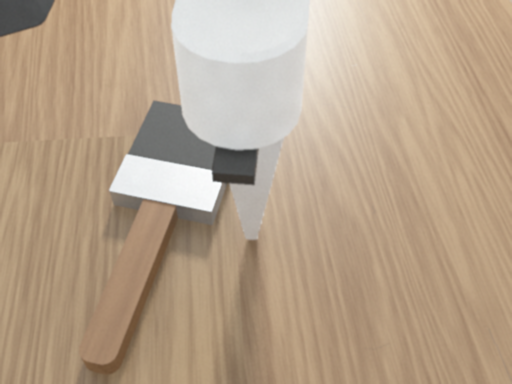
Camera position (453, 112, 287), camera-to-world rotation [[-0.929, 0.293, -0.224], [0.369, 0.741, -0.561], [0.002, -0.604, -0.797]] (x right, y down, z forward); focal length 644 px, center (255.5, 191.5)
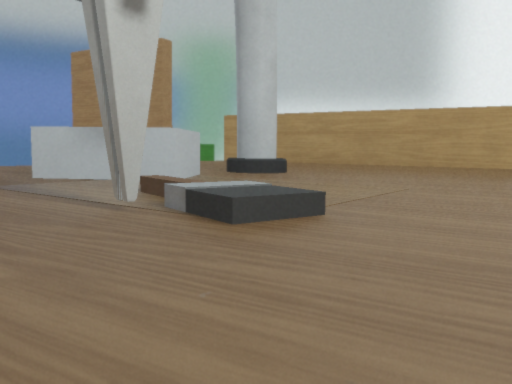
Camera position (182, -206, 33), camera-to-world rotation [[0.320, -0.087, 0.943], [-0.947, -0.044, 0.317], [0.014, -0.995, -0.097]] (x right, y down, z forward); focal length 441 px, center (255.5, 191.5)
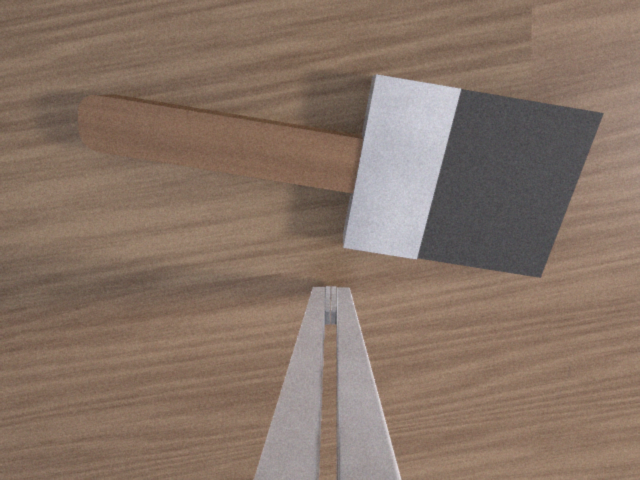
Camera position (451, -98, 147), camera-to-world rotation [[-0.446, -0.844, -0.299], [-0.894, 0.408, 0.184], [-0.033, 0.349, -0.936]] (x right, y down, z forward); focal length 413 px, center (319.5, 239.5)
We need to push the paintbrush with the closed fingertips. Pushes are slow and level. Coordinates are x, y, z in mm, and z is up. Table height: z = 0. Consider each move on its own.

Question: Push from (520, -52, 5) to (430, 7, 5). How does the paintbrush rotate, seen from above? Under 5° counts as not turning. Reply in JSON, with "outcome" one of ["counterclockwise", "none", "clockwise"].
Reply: {"outcome": "counterclockwise"}

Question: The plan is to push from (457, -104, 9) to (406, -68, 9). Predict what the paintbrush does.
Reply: It slides, and turns counterclockwise by about 30° (seen from above).

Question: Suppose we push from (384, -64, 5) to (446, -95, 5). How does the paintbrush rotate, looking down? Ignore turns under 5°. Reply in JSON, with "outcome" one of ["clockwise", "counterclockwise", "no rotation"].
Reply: {"outcome": "clockwise"}

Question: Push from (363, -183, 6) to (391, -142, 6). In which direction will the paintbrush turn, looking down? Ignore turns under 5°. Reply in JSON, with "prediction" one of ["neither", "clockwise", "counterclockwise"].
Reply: {"prediction": "neither"}

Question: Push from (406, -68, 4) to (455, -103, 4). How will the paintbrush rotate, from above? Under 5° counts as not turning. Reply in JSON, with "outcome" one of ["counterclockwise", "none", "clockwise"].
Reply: {"outcome": "clockwise"}

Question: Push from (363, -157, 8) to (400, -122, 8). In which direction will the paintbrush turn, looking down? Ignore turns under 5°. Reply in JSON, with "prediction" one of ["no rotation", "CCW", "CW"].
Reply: {"prediction": "no rotation"}

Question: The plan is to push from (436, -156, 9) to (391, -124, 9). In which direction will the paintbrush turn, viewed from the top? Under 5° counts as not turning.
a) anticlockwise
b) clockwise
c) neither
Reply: b

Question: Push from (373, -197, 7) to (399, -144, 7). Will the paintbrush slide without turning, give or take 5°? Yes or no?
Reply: Yes

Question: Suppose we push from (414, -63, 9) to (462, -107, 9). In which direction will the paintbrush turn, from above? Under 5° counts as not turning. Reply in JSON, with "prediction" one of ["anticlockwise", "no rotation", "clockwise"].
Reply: {"prediction": "clockwise"}

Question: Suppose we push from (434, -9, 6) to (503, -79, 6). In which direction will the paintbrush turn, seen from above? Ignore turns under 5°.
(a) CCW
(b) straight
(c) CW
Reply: c
